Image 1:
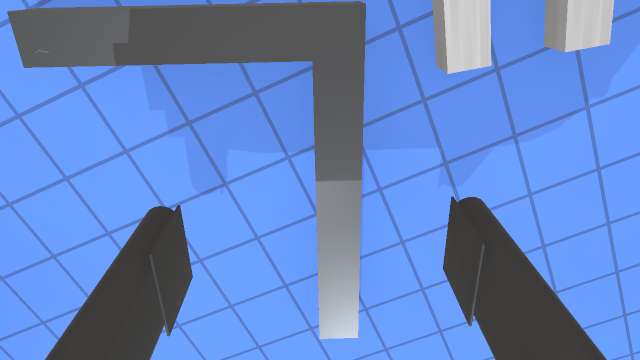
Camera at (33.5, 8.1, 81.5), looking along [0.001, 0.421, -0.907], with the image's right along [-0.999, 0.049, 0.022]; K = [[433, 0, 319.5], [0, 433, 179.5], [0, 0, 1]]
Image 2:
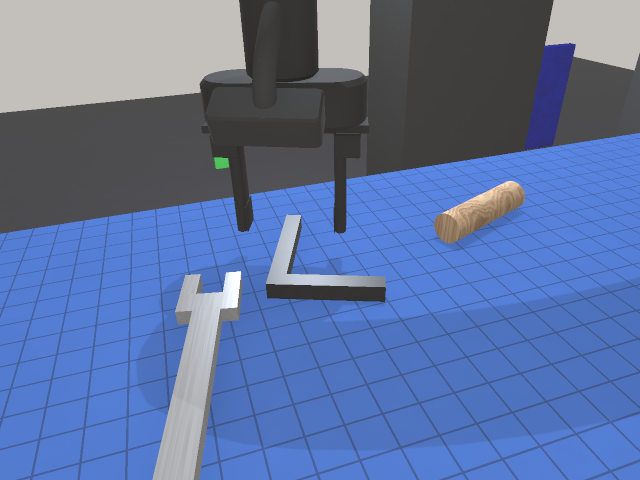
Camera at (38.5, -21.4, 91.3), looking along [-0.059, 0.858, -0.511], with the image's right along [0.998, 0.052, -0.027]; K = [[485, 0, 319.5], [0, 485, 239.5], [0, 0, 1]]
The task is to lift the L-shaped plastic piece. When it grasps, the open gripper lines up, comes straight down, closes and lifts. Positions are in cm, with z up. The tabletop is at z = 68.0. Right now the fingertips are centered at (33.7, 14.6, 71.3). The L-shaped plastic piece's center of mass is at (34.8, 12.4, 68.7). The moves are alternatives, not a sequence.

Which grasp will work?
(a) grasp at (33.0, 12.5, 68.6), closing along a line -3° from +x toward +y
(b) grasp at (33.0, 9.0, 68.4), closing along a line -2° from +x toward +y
(a)

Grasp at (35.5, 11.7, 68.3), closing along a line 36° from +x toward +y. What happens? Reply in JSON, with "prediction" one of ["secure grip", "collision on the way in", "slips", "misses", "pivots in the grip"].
{"prediction": "collision on the way in"}

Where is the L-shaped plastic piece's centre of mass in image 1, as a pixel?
(276, 133)

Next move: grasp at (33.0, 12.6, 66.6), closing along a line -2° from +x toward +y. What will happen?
A finger hits the table on the way in.

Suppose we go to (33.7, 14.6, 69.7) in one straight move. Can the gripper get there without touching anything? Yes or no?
Yes

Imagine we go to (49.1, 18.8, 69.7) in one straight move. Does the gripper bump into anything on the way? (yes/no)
yes
